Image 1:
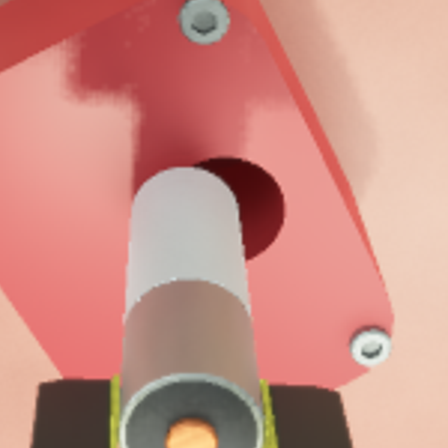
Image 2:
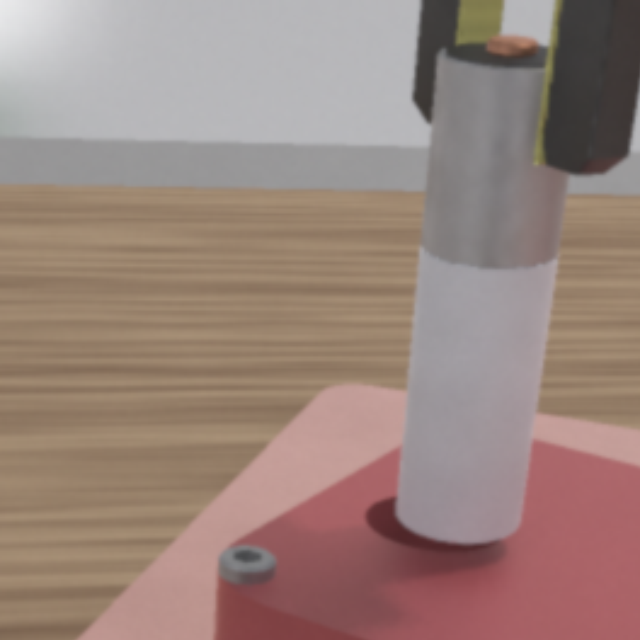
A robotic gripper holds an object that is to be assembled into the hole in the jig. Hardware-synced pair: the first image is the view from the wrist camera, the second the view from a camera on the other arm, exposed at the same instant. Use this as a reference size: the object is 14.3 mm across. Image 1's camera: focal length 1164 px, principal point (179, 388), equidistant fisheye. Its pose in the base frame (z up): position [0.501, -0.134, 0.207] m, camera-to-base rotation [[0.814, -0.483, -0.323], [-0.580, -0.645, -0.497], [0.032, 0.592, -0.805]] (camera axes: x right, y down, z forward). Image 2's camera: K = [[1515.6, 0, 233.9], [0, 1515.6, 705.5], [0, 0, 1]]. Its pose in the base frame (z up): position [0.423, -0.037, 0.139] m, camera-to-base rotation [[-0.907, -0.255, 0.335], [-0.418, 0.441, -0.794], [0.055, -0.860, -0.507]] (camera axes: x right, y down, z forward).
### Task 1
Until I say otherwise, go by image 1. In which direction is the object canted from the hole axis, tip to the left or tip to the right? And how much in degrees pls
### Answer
1 degree right
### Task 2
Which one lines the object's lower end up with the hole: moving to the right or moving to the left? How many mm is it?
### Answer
5.3 mm right
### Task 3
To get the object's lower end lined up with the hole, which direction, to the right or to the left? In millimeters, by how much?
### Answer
5.3 mm right
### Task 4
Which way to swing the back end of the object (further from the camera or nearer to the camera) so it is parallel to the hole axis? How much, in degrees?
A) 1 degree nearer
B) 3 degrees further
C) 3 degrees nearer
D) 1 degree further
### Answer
B
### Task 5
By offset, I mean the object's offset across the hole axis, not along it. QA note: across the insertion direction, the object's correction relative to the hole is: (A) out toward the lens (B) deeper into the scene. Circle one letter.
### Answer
B
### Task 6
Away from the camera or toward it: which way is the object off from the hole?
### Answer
toward
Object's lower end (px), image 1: (184, 215)
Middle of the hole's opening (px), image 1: (224, 212)
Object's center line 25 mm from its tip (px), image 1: (187, 308)
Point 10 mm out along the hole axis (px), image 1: (229, 248)
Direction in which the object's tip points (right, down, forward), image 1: [-0.01, -0.55, 0.83]
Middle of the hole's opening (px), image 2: (435, 522)
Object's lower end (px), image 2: (457, 518)
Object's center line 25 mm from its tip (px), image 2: (482, 305)
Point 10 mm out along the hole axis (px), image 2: (445, 442)
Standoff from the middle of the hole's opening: 2.9 mm
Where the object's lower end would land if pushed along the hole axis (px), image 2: (454, 541)
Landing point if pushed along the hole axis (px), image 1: (183, 205)
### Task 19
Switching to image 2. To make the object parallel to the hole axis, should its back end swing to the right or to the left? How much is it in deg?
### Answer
1 degree right
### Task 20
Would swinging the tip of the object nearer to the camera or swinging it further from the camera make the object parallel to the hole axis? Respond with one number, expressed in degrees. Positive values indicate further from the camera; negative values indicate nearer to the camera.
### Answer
-3
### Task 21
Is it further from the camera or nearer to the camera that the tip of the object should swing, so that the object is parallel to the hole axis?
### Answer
Nearer
